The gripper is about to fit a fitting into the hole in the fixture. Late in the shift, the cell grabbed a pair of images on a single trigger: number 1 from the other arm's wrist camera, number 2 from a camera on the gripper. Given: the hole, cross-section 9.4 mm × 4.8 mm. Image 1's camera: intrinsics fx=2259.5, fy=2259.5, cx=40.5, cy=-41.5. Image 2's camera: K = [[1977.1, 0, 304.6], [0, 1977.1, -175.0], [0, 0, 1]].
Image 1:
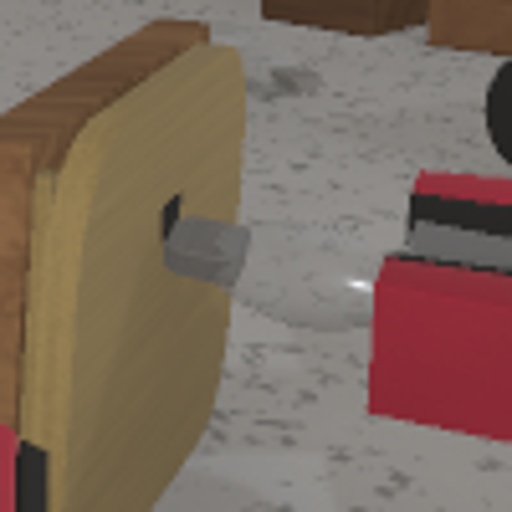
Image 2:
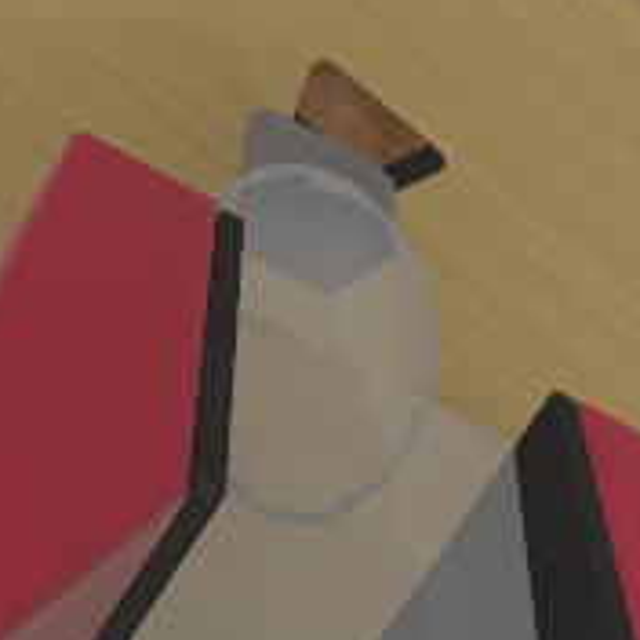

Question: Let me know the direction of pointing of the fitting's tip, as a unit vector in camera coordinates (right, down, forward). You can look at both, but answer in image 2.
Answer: [0.02, -0.33, 0.94]
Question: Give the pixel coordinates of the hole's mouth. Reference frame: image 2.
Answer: (357, 139)
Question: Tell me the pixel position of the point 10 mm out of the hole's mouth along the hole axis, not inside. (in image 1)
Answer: (253, 230)
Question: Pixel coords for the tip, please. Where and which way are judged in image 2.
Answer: (306, 158)
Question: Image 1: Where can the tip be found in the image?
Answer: (168, 244)
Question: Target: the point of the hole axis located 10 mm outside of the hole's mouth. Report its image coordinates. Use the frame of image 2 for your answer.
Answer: (363, 217)
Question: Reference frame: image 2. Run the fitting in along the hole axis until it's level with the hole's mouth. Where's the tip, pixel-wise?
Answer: (306, 155)
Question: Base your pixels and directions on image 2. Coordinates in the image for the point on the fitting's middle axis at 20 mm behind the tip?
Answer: (296, 367)
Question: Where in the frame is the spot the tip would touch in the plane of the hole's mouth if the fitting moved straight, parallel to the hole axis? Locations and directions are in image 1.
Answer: (166, 244)
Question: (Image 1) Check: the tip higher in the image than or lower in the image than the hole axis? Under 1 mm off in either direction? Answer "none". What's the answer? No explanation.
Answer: lower
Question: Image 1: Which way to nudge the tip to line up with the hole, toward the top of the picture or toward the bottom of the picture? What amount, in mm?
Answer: 3 mm up
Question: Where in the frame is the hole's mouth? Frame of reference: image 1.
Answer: (170, 219)
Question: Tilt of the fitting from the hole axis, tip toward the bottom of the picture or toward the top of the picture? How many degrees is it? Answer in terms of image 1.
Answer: 4° up
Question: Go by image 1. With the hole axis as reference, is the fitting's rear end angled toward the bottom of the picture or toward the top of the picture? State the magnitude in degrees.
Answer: 4° down
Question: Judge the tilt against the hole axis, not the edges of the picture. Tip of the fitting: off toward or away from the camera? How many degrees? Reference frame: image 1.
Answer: Toward, 3°
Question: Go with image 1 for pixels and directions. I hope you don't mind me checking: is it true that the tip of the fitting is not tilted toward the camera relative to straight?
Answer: No
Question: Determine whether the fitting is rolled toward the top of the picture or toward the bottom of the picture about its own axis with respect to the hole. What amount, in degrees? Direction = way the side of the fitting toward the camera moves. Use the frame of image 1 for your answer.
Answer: 12° down
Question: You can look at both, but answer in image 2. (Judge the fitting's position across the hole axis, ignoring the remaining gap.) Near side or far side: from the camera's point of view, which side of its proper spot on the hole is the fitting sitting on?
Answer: Far side
